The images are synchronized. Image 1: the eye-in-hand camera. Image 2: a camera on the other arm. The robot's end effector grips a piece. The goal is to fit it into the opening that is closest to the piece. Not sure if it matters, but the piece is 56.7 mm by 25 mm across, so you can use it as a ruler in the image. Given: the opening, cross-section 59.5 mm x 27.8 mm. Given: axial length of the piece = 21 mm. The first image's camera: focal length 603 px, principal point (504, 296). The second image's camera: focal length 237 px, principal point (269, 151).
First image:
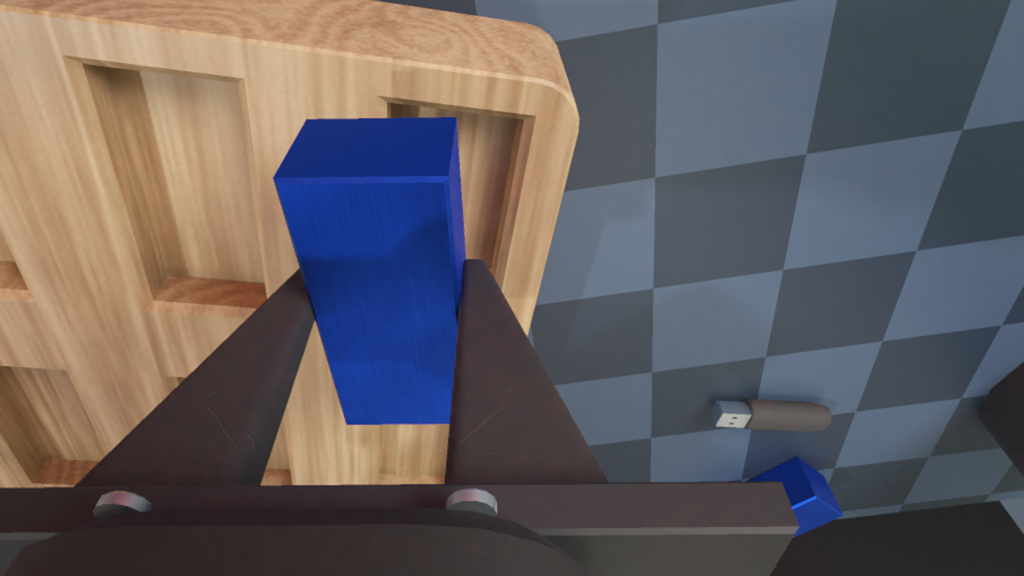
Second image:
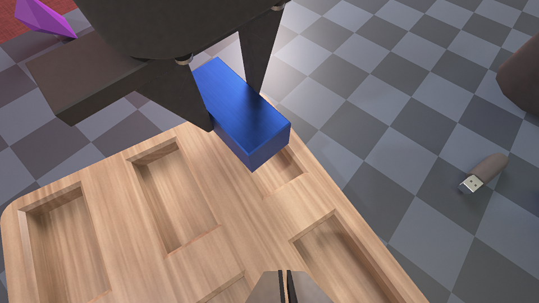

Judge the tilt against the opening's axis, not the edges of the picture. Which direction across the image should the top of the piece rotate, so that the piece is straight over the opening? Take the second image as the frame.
Right
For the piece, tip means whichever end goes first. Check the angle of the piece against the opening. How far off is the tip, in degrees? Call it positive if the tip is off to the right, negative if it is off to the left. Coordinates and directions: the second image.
+2.3°
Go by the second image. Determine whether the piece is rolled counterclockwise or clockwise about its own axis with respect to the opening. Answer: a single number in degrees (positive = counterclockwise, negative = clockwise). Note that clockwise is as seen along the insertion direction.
+9.5
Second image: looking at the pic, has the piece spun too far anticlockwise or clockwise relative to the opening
anticlockwise
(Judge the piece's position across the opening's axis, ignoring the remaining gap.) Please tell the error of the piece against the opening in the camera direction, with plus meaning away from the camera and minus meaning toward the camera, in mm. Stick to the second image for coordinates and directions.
+4.1 mm
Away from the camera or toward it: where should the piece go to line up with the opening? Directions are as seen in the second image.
Toward it
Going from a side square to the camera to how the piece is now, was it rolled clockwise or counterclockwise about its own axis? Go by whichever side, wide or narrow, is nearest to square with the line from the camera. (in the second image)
Counterclockwise
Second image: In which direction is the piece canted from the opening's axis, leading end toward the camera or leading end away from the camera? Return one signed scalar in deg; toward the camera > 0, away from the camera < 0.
-1.1
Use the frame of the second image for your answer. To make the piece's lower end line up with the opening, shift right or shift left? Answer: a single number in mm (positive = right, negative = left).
+10.9
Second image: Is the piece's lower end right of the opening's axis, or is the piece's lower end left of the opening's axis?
Left
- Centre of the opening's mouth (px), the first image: (443, 236)
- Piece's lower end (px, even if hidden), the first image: (402, 252)
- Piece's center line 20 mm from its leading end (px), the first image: (388, 321)
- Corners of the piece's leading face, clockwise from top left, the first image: (312, 120), (453, 119), (469, 349), (365, 350)
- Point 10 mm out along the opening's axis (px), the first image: (442, 262)
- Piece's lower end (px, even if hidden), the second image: (236, 123)
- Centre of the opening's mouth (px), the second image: (257, 144)
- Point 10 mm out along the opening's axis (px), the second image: (257, 136)
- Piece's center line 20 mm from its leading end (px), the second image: (231, 100)
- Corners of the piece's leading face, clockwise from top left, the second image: (191, 105), (224, 84), (286, 143), (252, 171)
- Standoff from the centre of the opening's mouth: 18.6 mm
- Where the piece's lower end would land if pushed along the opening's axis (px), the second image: (239, 140)
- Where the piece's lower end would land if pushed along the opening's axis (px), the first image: (409, 201)
